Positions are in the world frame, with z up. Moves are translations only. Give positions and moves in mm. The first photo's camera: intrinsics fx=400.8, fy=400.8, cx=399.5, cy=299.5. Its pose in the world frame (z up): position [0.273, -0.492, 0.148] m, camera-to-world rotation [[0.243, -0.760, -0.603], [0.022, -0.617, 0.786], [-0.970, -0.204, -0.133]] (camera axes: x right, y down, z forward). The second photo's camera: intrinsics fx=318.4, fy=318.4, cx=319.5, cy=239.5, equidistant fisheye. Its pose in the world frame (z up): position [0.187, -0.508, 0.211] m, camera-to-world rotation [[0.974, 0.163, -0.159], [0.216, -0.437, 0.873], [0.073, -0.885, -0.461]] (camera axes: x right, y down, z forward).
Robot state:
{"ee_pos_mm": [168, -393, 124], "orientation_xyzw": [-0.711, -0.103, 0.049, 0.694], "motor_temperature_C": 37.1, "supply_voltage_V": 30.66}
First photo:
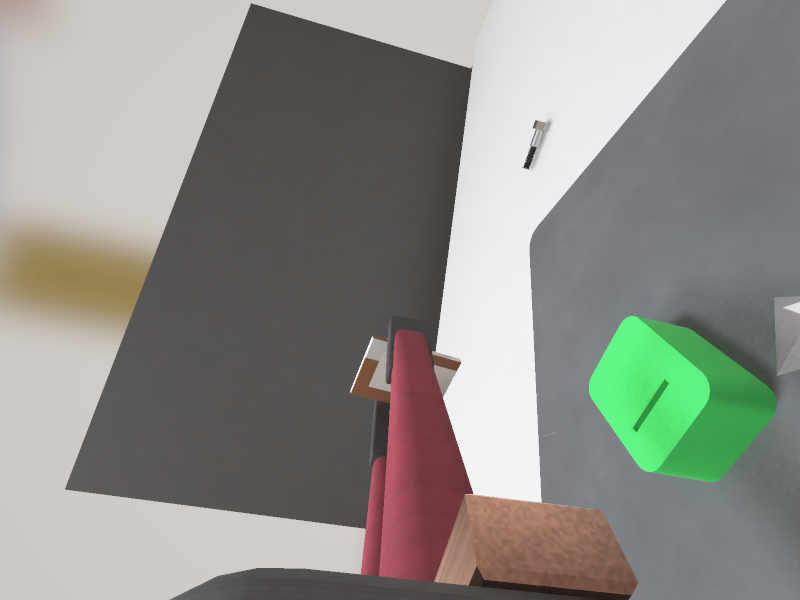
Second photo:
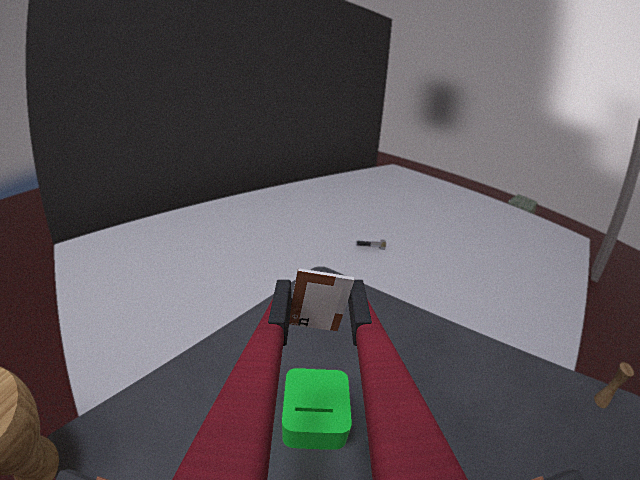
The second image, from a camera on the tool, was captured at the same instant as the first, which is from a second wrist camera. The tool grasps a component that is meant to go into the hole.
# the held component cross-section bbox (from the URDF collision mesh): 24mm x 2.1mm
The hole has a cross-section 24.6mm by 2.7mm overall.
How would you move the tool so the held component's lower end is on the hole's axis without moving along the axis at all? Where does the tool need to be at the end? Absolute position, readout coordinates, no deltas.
[173, -388, 124]
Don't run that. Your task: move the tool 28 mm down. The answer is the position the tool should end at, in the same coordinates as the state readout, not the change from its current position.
[168, -393, 96]
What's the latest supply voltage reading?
30.66 V
